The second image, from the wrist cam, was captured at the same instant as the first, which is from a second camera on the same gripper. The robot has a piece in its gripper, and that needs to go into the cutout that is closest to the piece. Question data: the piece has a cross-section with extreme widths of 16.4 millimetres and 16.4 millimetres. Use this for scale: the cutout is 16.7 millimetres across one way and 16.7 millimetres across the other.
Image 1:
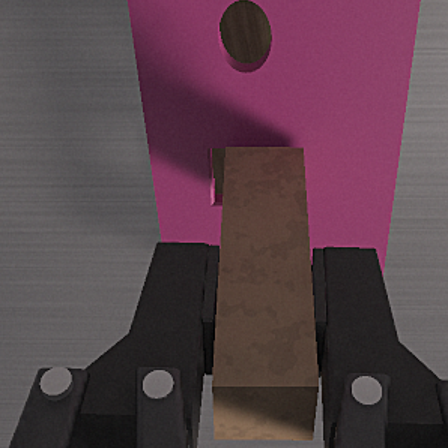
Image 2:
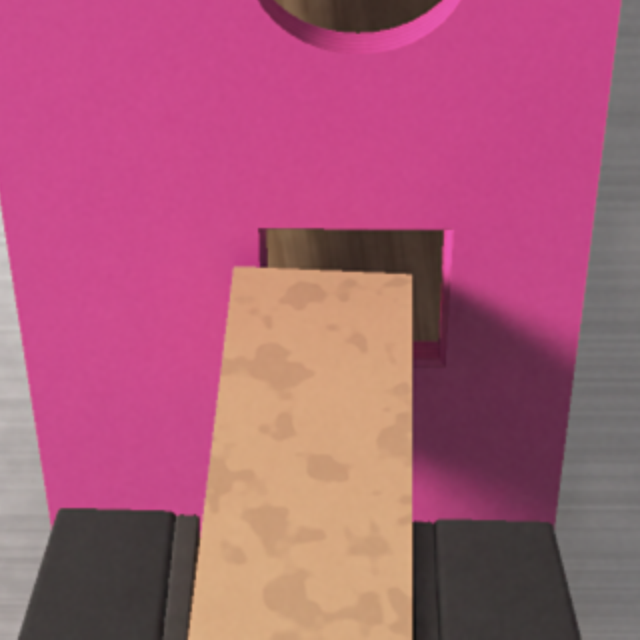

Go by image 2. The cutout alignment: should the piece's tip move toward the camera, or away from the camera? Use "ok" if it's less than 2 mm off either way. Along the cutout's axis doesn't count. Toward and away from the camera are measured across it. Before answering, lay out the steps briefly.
Image 2: tip at (320, 334), cutout at (354, 300)
Image 1: tip at (264, 174), cutout at (249, 178)
Let g be the gap along the axis, d the offset away from image 2's camera, and s the offset to the right in image 2
s ≈ -3.3 mm
In image 2 it looks 3.3 mm out along the axis: 0.68 g + 0.73 d + 0.01 s = 3.3
In image 1 it looks -0.9 mm out along the axis: 0.7 g - 0.71 d + 0.04 s = -0.9
Solving: g = 1.8 mm, d = 2.9 mm
Answer: Toward
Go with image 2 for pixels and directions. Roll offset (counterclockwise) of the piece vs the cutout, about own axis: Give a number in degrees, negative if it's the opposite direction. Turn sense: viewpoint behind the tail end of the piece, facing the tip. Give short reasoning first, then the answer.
Across its tip, its midline runs from (234, 330) to (406, 338)
Matched to the cutout, that would run from (234, 332) to (406, 337)
So it's rolled about 2° clockwise
Answer: -2
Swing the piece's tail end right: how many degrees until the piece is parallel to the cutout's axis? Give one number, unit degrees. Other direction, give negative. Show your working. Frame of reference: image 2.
Tip at (320, 334)
30 mm back along its center line: (305, 591)
If it were straight, that would be at (314, 592)
The difference has a component of 9.8 px left
At about 12.25 px/mm, that's 9.8 / 12.25 = 0.8 mm
Its tail end leans asin(0.8 / 30) = 2° that way, so its tip points right
Answer: 2
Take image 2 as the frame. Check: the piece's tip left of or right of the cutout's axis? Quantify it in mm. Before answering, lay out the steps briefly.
Tip at (320, 334), cutout at (354, 300)
Gap along the axis ≈ 1.8 mm
Pushed straight in, it lands at (320, 321)
Its miss has a component of 34.1 px left
Scale that way ≈ 10.45 px/mm
Offset = 34.1 / 10.45 = 3.3 mm
Answer: Left, 3.3 mm
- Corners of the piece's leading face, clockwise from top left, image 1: (225, 146), (303, 147), (299, 201), (226, 200)
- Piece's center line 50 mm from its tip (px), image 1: (264, 387)
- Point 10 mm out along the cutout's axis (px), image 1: (247, 211)
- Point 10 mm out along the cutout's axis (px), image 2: (355, 375)
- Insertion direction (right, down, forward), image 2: [0.02, -0.62, 0.78]
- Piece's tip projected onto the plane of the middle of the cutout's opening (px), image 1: (264, 169)
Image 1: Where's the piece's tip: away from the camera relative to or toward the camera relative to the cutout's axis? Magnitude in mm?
Toward, 3.0 mm
